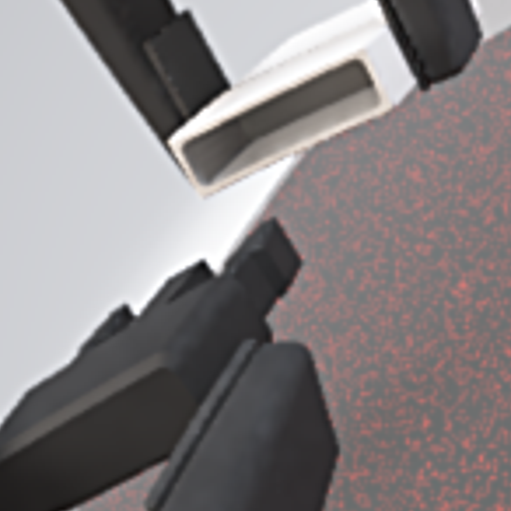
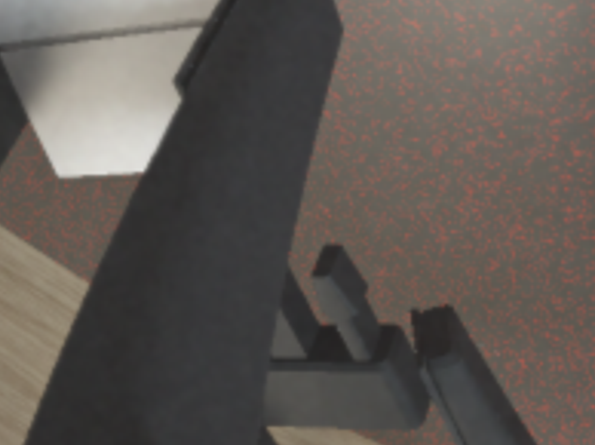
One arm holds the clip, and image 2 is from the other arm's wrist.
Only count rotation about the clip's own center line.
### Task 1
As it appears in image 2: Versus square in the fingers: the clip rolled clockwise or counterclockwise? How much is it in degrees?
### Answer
clockwise, 19 deg

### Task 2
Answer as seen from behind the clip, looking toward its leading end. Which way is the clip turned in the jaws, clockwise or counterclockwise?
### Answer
counterclockwise

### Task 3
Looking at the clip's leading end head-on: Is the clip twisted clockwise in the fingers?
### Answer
yes
